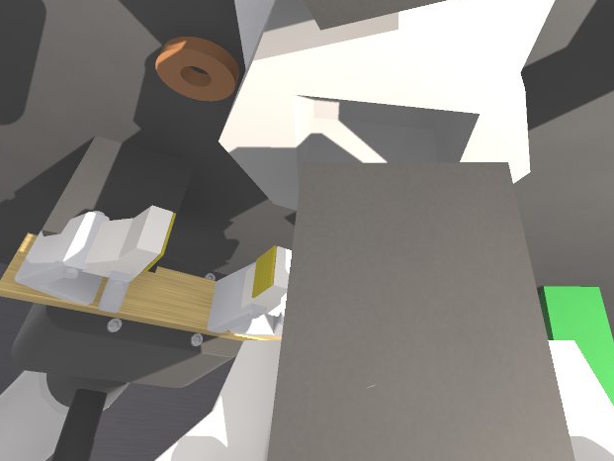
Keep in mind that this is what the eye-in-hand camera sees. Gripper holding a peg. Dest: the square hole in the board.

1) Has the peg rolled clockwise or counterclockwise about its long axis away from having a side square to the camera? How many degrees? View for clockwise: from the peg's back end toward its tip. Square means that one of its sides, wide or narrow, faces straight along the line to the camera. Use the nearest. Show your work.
Across its tip, its midline runs from (314, 206) to (486, 205)
Square to the camera, that would run from (314, 208) to (487, 203)
So it's rolled about 4° clockwise
=> 4° clockwise

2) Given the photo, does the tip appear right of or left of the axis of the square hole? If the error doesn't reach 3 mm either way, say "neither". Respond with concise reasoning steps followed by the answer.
Tip at (400, 205), square hole at (377, 159)
Gap along the axis ≈ 11.7 mm
Pushed straight in, it lands at (400, 165)
Its miss has a component of 23.2 px right
Scale that way ≈ 3.96 px/mm
Offset = 23.2 / 3.96 = 5.9 mm
=> Right

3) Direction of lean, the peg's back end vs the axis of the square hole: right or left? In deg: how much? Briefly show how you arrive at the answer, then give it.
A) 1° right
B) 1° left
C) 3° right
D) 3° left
Tip at (400, 205)
30 mm back along its center line: (406, 353)
If it were straight, that would be at (399, 349)
The difference has a component of 7.6 px right
At about 5.32 px/mm, that's 7.6 / 5.32 = 1.4 mm
Its back end leans asin(1.4 / 30) = 3° that way, so its tip points left
=> C

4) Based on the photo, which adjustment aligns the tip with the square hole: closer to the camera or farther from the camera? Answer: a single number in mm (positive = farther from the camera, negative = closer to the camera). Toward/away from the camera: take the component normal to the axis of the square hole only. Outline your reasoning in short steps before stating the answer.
Tip at (400, 205), square hole at (377, 159)
Gap along the axis ≈ 11.7 mm
Pushed straight in, it lands at (400, 165)
Its miss has a component of 4.5 px farther from the camera
Scale that way ≈ 2.34 px/mm
Offset = 4.5 / 2.34 = 1.9 mm
=> -1.9

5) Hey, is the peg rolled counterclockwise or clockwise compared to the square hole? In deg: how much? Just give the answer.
6° counterclockwise

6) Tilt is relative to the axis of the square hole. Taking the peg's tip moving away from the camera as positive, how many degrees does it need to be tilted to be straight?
6°
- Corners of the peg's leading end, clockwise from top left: (302, 162), (508, 162), (470, 237), (322, 237)
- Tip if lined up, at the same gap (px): (375, 200)
